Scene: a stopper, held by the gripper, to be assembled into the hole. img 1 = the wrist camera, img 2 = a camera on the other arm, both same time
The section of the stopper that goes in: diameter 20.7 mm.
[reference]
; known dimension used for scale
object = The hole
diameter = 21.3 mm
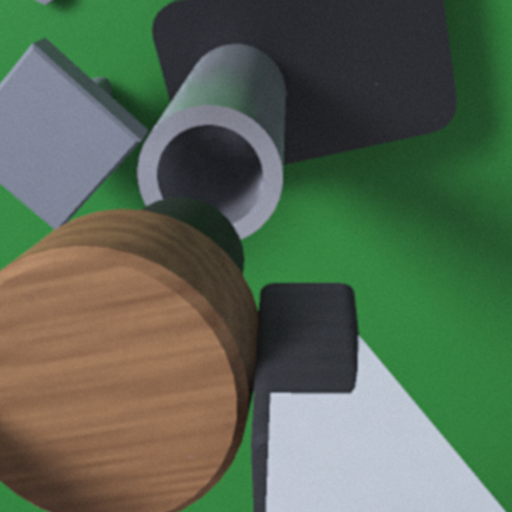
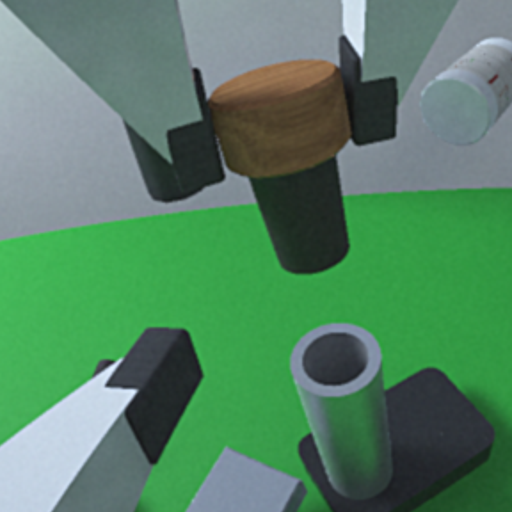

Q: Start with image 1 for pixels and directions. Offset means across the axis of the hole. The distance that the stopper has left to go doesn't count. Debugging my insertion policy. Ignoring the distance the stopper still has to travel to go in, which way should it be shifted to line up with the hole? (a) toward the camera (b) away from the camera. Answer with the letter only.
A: b
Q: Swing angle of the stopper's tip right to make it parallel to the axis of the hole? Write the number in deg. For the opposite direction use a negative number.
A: -5
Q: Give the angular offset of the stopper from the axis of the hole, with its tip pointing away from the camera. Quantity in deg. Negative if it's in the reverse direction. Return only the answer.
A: 5
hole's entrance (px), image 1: (209, 177)
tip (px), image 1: (181, 258)
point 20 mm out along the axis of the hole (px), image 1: (199, 211)
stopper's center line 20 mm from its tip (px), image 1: (152, 304)
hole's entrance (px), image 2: (335, 358)
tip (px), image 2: (313, 251)
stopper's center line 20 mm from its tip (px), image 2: (296, 183)
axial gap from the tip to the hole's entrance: 44 mm
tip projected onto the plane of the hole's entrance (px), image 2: (334, 356)
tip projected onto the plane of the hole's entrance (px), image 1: (209, 173)
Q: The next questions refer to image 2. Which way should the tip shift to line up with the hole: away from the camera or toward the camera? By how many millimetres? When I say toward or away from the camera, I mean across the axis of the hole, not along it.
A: toward, 1 mm
